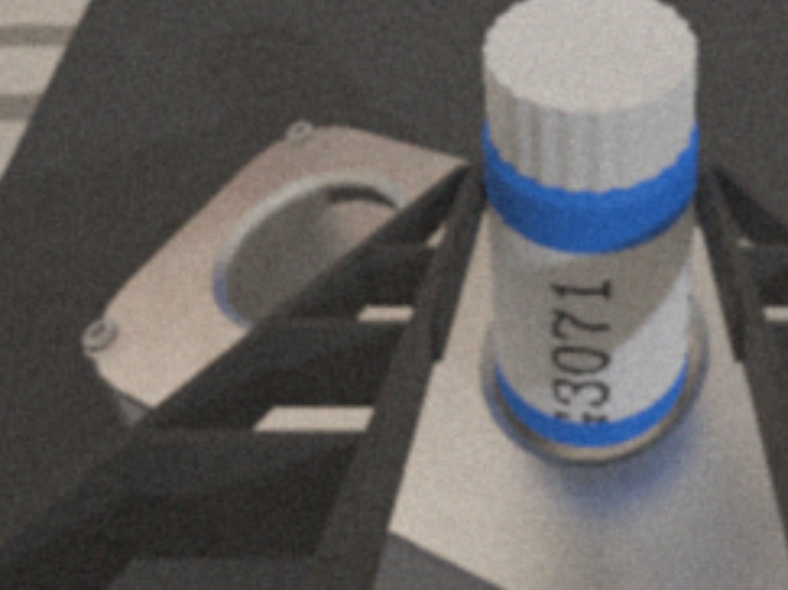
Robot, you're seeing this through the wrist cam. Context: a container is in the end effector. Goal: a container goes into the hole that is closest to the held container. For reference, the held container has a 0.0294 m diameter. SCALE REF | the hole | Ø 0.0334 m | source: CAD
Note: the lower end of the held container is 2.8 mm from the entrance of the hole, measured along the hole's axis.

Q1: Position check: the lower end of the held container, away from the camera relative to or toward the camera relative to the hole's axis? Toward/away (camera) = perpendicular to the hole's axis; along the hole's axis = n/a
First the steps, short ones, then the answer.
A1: Leading end at (591,363), hole at (594,347)
Gap along the axis ≈ 2.8 mm
Pushed straight in, it lands at (593,375)
Its miss has a component of 27.0 px toward the camera
Scale that way ≈ 5.79 px/mm
Offset = 27.0 / 5.79 = 4.7 mm
Final answer: Toward

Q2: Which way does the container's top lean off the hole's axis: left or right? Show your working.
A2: Leading end at (591,363)
50 mm back along its center line: (590,100)
If it were straight, that would be at (539,114)
The difference has a component of 52.7 px right
At about 7.48 px/mm, that's 52.7 / 7.48 = 7.0 mm
Its top leans asin(7.0 / 50) = 8° that way, so its leading end points left
Final answer: Right
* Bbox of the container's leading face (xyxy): [509, 295, 673, 443]
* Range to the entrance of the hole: 17.7 cm
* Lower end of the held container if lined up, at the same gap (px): (591,335)
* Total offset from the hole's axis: 4.8 mm
